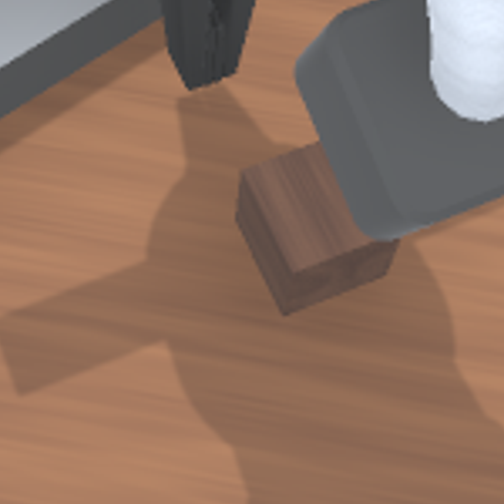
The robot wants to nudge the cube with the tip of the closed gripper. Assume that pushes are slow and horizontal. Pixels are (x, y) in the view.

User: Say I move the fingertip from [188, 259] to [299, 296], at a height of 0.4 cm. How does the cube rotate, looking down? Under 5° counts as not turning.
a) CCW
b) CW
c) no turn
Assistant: a
